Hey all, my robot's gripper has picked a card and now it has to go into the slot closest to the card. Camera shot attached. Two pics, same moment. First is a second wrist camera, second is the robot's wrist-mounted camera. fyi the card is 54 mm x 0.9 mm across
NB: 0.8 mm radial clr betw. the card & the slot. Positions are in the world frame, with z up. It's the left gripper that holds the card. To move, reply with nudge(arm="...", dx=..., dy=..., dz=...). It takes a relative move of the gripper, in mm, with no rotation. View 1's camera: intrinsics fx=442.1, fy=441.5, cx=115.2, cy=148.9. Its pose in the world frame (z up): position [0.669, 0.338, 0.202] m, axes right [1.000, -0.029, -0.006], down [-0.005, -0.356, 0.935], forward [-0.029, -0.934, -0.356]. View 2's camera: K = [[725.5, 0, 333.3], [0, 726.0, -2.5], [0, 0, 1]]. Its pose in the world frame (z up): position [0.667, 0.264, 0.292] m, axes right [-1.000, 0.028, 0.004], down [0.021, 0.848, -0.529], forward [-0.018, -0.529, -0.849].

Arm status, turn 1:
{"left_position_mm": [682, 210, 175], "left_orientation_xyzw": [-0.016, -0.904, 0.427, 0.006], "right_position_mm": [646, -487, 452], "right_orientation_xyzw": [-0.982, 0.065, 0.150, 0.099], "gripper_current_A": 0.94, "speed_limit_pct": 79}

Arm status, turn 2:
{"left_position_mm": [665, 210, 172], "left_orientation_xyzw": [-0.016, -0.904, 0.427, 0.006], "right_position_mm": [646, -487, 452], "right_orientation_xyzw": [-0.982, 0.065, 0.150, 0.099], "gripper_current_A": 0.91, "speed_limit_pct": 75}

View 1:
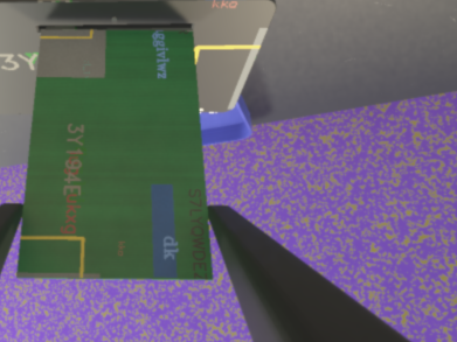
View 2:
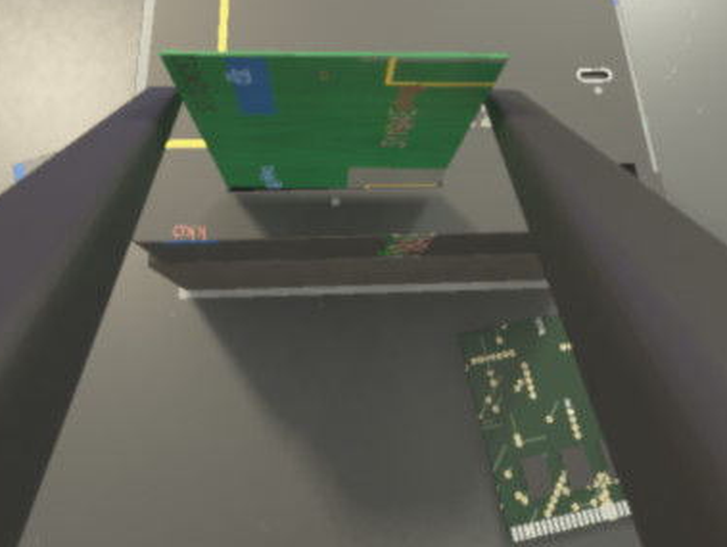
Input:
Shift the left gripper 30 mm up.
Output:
nudge(arm="left", dx=0, dy=0, dz=30)
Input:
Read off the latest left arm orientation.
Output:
[-0.016, -0.904, 0.427, 0.006]
